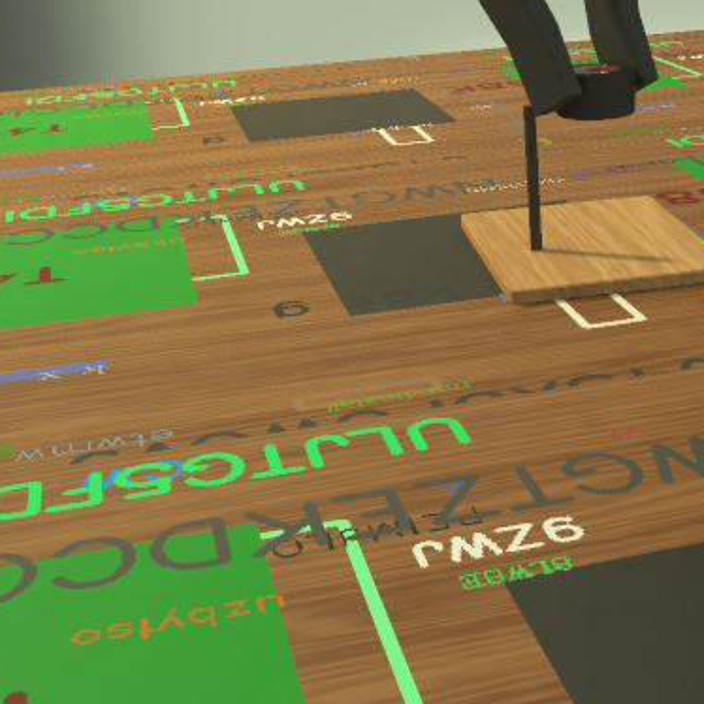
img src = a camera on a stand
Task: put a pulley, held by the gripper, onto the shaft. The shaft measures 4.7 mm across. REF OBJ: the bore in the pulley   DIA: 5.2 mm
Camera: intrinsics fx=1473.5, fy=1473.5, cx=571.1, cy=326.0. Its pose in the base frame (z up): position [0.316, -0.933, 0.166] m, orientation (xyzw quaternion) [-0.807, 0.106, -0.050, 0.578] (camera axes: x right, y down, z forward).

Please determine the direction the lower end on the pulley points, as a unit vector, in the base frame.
[0.00, 0.00, -1.00]
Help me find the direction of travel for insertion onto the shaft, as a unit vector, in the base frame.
[0.00, 0.00, -1.00]
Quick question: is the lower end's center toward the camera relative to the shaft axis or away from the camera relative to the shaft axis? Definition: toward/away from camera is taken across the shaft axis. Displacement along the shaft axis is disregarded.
Toward
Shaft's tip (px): [529, 105]
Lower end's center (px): [595, 113]
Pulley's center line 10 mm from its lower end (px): [594, 85]
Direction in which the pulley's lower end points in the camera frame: [0.04, 0.94, 0.32]
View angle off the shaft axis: 80°
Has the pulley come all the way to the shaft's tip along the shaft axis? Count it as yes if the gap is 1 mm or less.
Yes
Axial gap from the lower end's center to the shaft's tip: 0.02 cm
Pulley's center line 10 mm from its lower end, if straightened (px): [594, 85]
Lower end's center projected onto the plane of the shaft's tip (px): [595, 113]
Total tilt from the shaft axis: 0°
